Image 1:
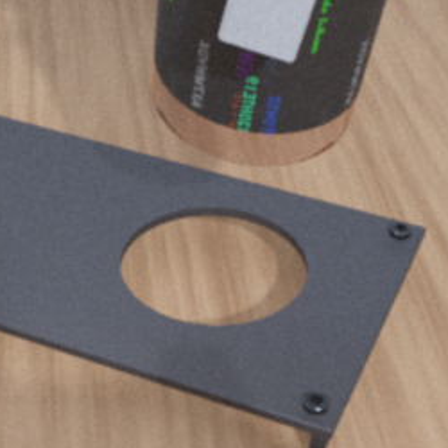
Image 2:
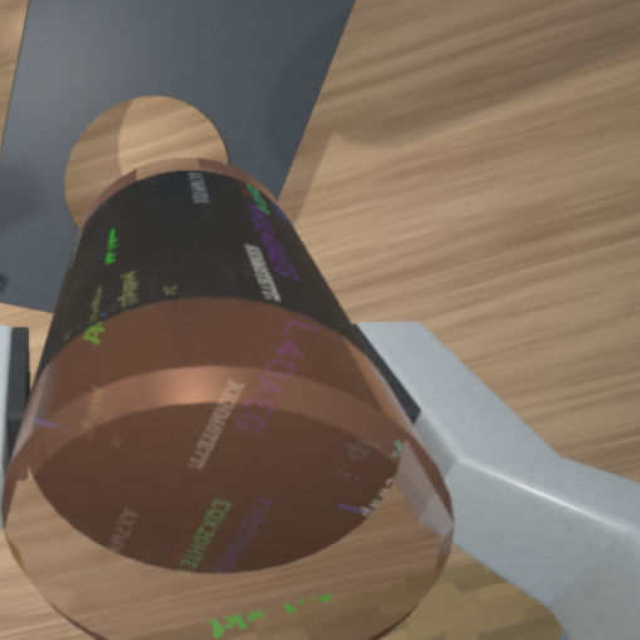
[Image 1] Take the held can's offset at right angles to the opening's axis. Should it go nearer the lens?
No
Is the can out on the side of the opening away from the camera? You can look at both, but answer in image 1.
No
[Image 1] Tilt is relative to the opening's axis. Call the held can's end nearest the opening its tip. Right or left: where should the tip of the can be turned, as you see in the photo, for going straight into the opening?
right
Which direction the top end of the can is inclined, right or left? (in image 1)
It is inclined to the right.
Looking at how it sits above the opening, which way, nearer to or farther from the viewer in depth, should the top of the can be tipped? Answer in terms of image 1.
Away from the viewer
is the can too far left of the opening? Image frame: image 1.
no
